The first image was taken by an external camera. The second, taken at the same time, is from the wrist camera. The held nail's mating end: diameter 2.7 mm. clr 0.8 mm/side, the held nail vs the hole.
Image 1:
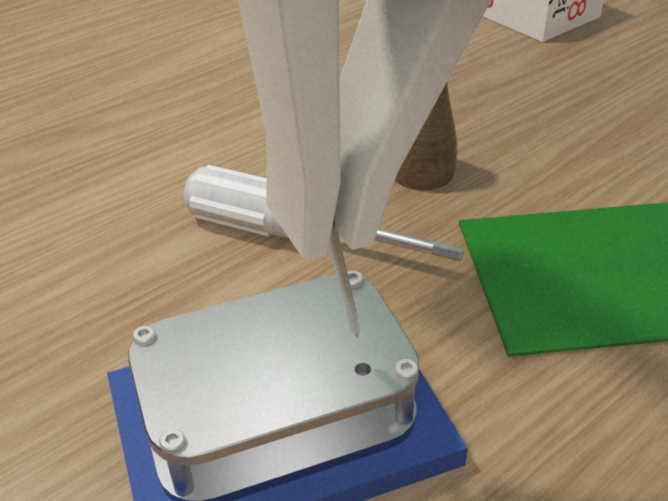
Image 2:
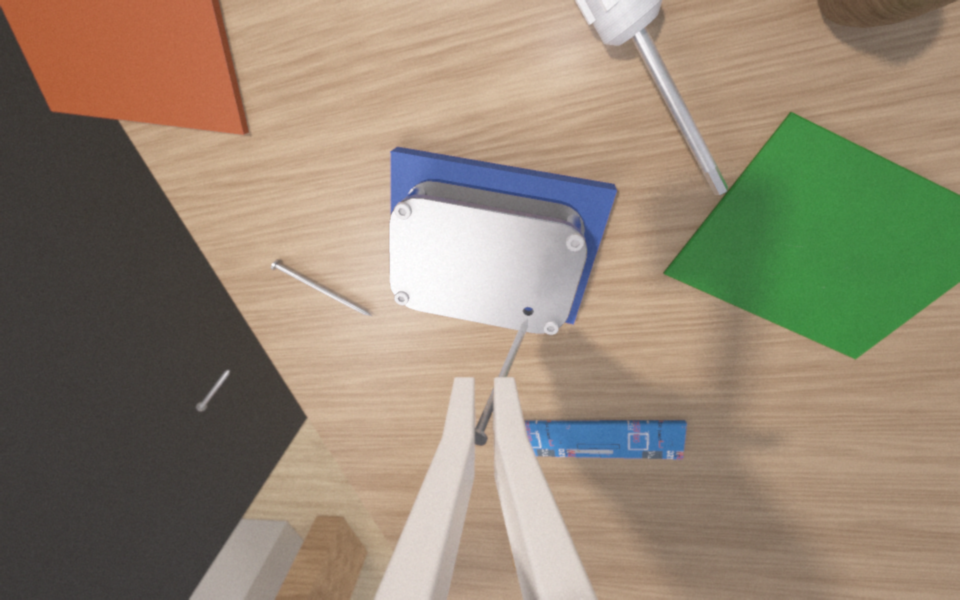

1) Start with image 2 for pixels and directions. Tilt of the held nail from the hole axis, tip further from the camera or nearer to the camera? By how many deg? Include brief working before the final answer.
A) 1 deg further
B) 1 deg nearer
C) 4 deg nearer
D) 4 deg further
If it were straight, the held nail would be seen about 36° from end-on
It's seen about 40° from end-on
Its back end leans 40 - 36 = 4° further from the camera, so its tip points nearer to the camera
Answer: C

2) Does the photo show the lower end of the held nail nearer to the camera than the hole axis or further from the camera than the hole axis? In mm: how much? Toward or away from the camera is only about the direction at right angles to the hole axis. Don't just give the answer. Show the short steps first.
Image 2: tip at [527, 319], hole at [528, 311]
Image 1: tip at [357, 337], hole at [362, 369]
Let g be the gap along the axis, d the offset away from image 2's camera, and s the offset to the right in image 2
s ≈ 0.1 mm
In image 2 it looks 2.9 mm out along the axis: 0.57 g + 0.82 d = 2.9
In image 1 it looks 7.8 mm out along the axis: 0.67 g - 0.66 d + 0.34 s = 7.8
Solving: g = 8.9 mm, d = -2.7 mm
Answer: Nearer, 2.7 mm

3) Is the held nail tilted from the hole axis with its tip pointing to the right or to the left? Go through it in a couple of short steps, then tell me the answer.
Tip at [527, 319]
50 mm back along its center line: [480, 427]
If it were straight, that would be at [514, 429]
The difference has a component of 34.4 px to the left
At about 3.72 px/mm, that's 34.4 / 3.72 = 9.2 mm
Its back end leans asin(9.2 / 50) = 11° that way, so its tip points to the right
Answer: Right

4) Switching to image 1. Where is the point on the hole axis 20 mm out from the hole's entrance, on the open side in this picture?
[362, 313]

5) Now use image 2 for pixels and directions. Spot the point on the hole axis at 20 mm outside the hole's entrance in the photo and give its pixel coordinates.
[524, 344]

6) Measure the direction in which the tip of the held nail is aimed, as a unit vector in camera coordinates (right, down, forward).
[0.34, -0.56, 0.76]

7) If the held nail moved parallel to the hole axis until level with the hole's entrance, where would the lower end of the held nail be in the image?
[529, 305]

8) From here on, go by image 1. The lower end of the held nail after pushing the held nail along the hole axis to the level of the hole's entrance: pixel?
[357, 362]

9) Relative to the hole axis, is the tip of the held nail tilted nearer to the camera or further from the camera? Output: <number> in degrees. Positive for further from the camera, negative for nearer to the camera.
+8

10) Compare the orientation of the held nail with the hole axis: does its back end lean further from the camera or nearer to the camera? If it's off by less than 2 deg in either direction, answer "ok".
Nearer
